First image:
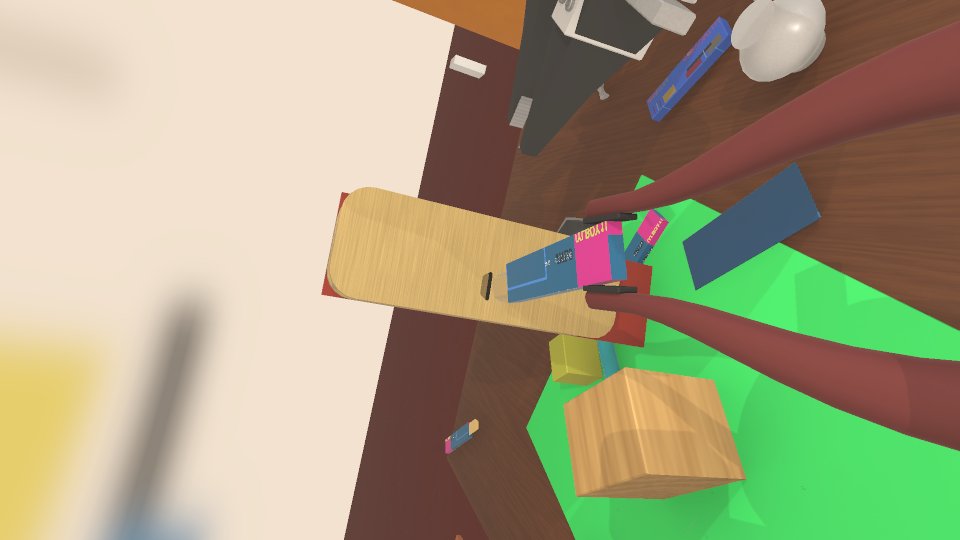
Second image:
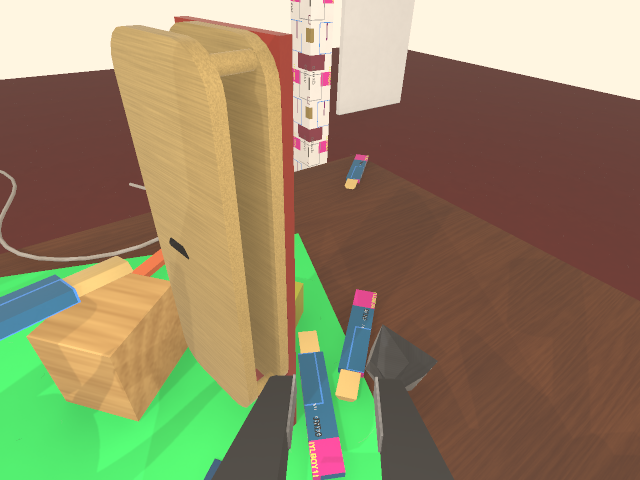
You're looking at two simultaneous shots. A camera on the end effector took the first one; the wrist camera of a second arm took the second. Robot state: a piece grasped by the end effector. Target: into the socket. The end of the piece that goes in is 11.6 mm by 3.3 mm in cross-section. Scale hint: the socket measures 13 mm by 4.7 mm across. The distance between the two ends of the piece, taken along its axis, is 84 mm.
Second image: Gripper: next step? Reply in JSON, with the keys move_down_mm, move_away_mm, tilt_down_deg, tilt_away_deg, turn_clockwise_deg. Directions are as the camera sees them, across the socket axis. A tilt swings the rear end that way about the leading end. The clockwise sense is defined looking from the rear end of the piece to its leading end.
{"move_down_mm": 2.9, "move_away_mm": -0.5, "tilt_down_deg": 0, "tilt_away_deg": 5, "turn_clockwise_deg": 11}
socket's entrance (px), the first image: [486, 285]
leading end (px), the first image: [496, 288]
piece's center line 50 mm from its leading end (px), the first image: [552, 270]
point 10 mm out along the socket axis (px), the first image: [494, 284]
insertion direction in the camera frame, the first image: [-0.36, 0.07, 0.93]
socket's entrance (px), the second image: [178, 247]
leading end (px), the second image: [123, 262]
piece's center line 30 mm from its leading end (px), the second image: [15, 311]
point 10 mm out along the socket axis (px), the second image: [151, 259]
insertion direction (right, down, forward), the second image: [0.68, -0.41, 0.61]
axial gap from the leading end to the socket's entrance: 17.7 mm
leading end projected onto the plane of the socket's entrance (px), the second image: [173, 239]
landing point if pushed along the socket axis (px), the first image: [481, 289]
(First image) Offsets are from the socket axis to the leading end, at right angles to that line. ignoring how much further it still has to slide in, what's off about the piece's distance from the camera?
it's too close
